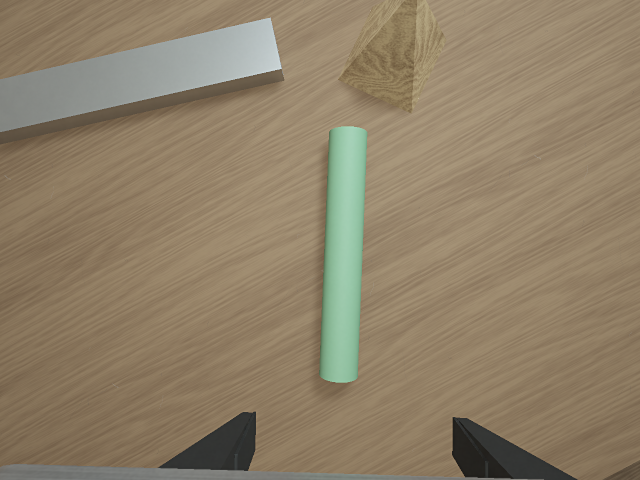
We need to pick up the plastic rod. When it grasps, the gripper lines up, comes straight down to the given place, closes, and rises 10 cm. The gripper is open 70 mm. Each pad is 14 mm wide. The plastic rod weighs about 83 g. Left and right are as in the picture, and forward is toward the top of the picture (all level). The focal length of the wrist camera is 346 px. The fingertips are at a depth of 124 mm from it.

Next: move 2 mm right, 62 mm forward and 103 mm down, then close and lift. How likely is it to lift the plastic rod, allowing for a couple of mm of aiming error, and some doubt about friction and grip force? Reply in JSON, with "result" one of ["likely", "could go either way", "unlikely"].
{"result": "unlikely"}
